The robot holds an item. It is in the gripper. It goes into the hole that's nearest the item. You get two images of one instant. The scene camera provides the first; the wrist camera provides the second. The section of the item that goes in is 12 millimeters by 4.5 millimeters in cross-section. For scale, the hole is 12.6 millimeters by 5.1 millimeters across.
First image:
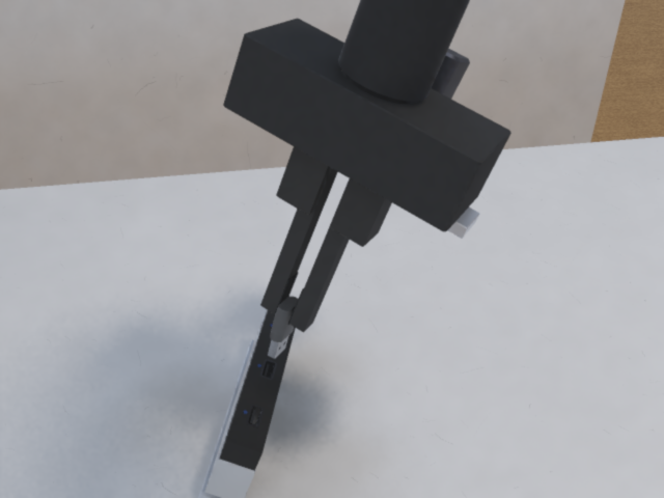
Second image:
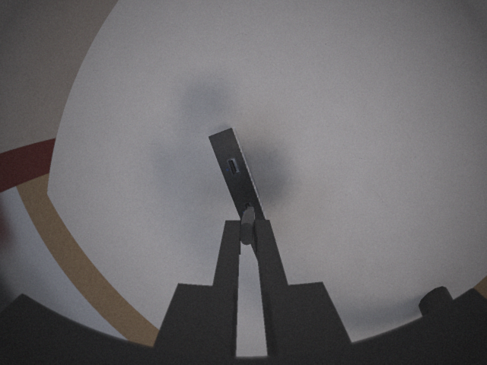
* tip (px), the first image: (276, 351)
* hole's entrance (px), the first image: (268, 369)
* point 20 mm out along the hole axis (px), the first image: (279, 342)
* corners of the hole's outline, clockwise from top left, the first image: (266, 360), (275, 363), (271, 378), (261, 375)
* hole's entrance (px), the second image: (250, 210)
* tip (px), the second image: (250, 214)
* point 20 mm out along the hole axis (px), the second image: (251, 220)
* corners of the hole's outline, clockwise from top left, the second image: (244, 204), (250, 201), (255, 215), (249, 218)
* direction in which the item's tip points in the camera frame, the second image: [0.11, -0.22, 0.97]
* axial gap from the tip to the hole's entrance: 12.2 mm
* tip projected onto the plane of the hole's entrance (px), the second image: (250, 208)
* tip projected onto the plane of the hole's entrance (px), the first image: (269, 368)
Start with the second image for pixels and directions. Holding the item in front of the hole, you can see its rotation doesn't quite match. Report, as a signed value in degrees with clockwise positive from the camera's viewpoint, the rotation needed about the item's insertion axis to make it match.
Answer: -20 degrees
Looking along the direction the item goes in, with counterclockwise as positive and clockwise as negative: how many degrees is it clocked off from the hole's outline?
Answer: -20°
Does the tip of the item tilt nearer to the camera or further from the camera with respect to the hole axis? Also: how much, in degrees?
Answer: further, 1°
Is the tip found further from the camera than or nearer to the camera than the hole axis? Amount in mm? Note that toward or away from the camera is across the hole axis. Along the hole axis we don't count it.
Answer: nearer, 1.3 mm
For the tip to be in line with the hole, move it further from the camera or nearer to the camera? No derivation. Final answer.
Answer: further
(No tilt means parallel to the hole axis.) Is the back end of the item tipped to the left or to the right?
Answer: left
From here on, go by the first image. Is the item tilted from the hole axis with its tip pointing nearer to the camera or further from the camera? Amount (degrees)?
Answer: nearer, 2°
